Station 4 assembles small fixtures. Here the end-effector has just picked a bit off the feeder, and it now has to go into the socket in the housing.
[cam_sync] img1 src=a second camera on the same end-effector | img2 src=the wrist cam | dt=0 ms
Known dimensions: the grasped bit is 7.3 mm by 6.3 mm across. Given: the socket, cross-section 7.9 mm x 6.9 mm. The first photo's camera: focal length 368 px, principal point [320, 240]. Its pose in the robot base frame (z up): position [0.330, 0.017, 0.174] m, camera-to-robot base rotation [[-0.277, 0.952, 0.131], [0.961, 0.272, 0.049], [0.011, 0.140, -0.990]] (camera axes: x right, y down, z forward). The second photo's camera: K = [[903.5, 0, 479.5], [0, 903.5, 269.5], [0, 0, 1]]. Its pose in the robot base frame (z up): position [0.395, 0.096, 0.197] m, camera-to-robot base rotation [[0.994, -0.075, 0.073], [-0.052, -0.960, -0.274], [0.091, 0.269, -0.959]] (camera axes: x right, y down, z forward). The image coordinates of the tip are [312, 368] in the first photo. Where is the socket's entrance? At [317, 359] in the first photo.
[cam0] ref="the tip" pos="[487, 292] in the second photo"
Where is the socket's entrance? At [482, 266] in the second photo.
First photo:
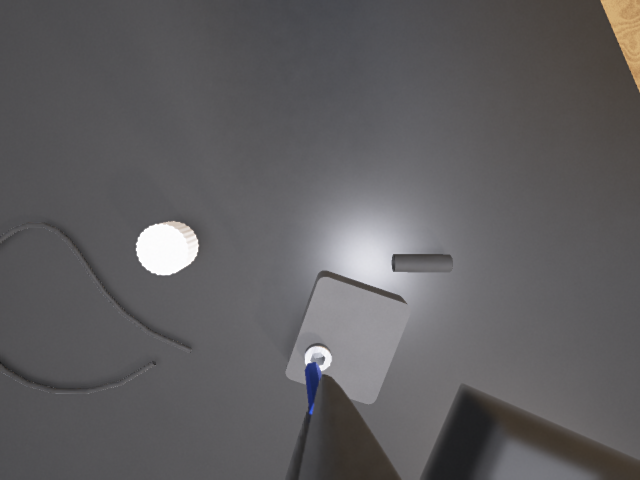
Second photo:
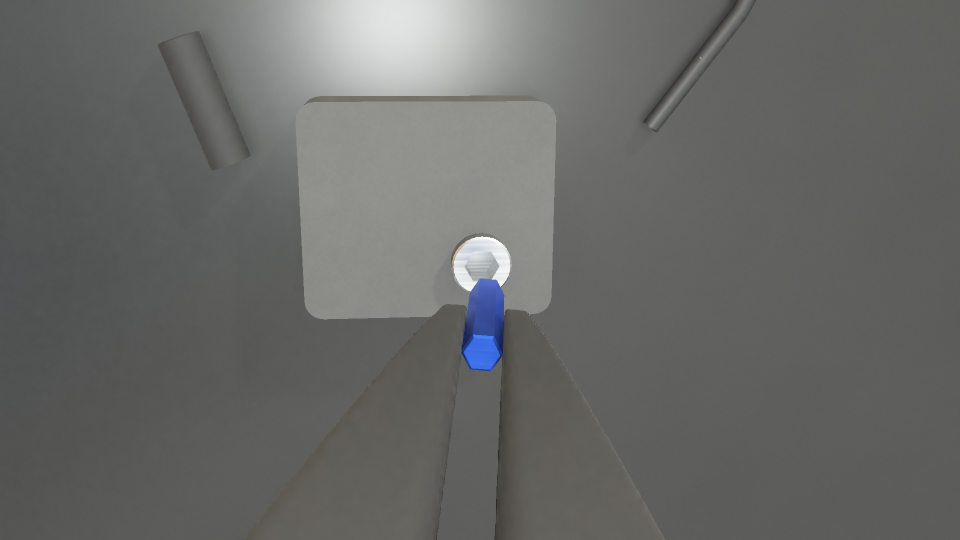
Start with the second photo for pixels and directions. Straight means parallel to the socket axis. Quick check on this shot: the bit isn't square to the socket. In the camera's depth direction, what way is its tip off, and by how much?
Away from the camera, 4°
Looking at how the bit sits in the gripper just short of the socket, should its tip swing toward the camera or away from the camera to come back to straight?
Its tip should swing 4° toward the camera.
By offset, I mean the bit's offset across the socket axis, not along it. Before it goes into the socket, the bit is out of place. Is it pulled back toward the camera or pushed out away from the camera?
Pushed out
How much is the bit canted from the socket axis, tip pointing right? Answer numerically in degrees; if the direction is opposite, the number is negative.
6
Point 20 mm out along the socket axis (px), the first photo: [318, 380]
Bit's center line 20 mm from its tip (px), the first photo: [315, 387]
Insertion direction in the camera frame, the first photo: [-0.01, -0.14, 0.99]
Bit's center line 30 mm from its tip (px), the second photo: [483, 336]
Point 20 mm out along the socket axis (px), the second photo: [491, 292]
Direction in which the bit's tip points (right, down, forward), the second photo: [0.03, -0.23, 0.97]
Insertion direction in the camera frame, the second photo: [-0.09, -0.27, 0.96]
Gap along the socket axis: 11.1 mm
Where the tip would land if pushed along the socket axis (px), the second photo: [482, 278]
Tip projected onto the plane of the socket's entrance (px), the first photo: [312, 357]
